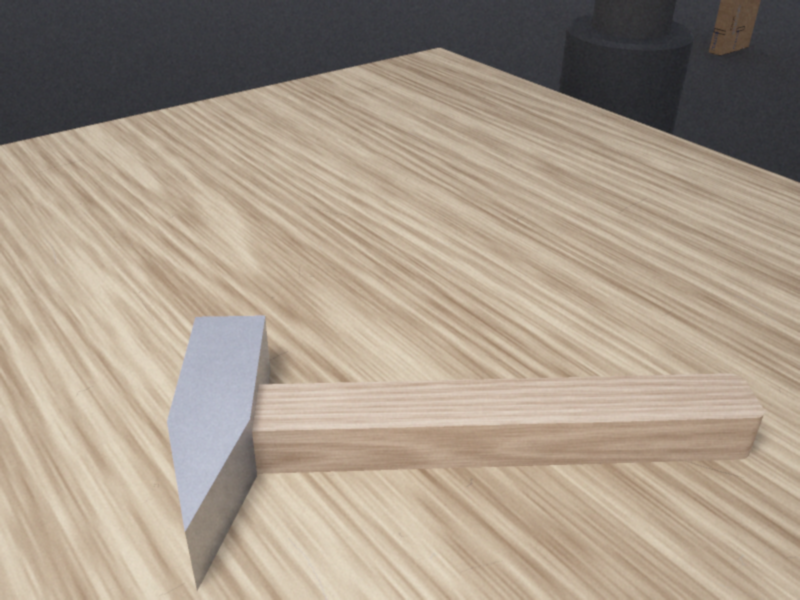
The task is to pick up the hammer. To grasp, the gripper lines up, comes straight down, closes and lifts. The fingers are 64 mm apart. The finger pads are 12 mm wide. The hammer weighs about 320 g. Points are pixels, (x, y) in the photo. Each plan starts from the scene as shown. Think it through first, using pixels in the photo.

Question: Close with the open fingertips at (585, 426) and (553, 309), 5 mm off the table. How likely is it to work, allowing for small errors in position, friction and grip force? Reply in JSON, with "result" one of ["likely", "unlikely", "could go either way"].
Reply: Way in: a finger hits the hammer at (611, 400).
Answer: {"result": "unlikely"}

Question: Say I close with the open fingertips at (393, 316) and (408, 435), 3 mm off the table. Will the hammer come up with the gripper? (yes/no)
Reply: Way in: a finger hits the hammer at (428, 404).
Answer: no

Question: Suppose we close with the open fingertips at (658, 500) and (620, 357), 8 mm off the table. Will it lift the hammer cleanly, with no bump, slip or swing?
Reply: Way in: clear.
The fingers overlap it by 9 mm from their tips.
Width at the pads: 21 mm
Once gripped, the pads press on it about 5° from head-on.
Weight: about 320 g
Center of mass: (249, 416), 119 mm horizontally from the middle of where it's gripped
That's more twist than the pads can resist.
Answer: No

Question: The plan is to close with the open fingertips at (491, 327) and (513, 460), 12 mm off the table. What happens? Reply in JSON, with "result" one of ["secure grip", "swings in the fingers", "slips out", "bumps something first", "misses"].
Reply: Way in: clear.
The fingers overlap it by 5 mm from their tips.
Width at the pads: 22 mm
Once gripped, the pads press on it about 10° from head-on.
Weight: about 320 g
Center of mass: (249, 416), 78 mm horizontally from the middle of where it's gripped
That's more twist than the pads can resist.
Answer: {"result": "swings in the fingers"}
